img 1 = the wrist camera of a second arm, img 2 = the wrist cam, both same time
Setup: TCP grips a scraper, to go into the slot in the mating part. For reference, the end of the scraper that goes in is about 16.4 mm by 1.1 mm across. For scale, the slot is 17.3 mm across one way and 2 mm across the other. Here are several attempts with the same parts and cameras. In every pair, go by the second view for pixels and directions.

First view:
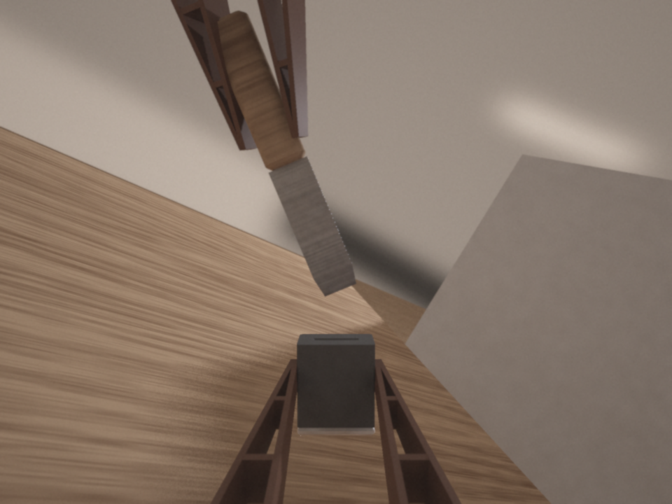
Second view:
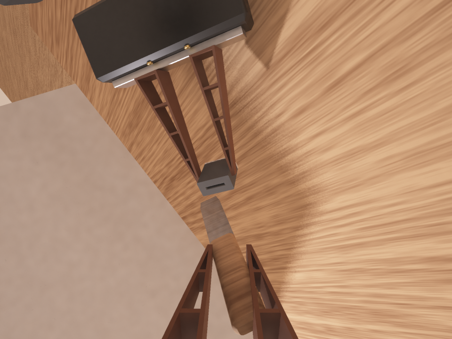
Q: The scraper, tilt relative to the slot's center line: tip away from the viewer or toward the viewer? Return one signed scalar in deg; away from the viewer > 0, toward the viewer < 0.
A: 14.2
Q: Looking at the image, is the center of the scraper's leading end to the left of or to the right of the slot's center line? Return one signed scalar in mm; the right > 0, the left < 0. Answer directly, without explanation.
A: -2.3
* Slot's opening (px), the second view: (215, 186)
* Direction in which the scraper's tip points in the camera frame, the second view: [-0.23, -0.39, 0.89]

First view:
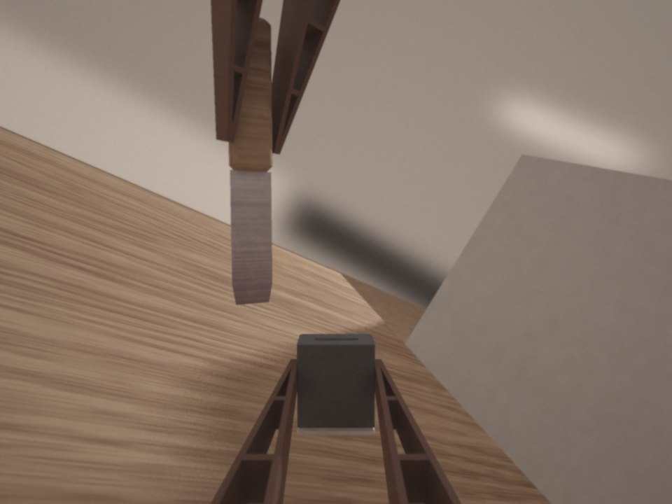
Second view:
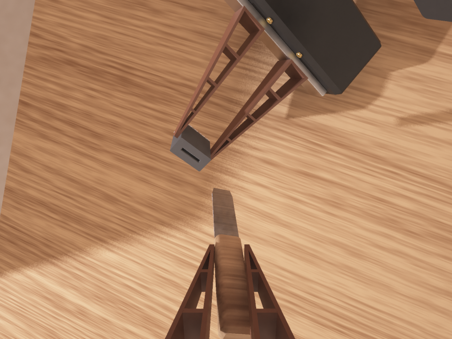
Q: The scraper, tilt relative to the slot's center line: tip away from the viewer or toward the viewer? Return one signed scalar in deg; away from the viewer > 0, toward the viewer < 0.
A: 0.0
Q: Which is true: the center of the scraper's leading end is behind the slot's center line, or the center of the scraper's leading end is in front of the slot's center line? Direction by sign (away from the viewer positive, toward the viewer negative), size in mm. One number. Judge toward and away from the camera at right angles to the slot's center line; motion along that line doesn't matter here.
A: 24.2
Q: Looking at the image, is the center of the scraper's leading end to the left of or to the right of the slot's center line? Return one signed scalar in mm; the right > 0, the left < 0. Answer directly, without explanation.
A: 23.9
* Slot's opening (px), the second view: (190, 155)
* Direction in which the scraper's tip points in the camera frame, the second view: [-0.08, -0.52, 0.85]

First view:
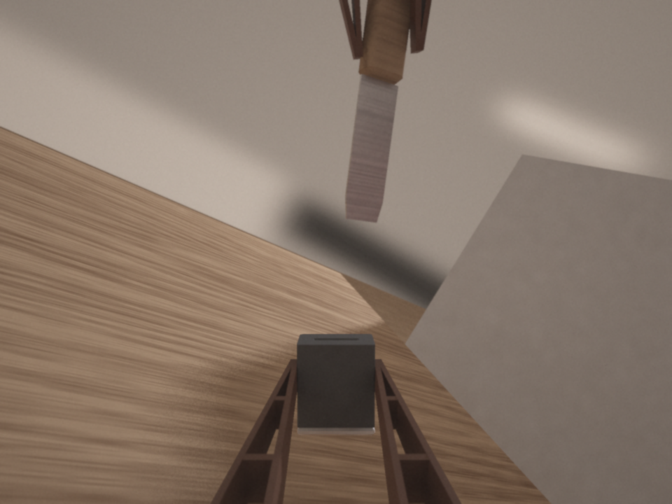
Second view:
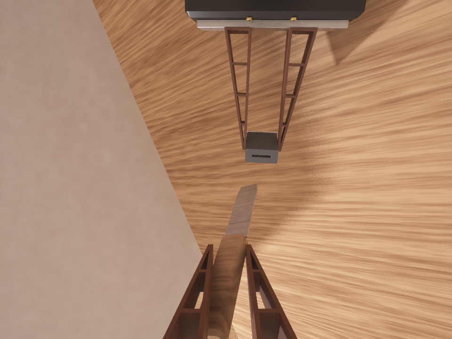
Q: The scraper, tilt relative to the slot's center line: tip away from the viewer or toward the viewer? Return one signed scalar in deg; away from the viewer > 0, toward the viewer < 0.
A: 0.6
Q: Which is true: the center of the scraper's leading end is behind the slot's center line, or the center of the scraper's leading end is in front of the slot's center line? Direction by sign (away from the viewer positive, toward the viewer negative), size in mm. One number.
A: -3.6
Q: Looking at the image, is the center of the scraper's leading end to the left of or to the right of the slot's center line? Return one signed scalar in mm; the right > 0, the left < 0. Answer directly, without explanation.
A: -9.8
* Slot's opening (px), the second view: (261, 156)
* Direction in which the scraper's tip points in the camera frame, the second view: [0.23, -0.58, 0.78]
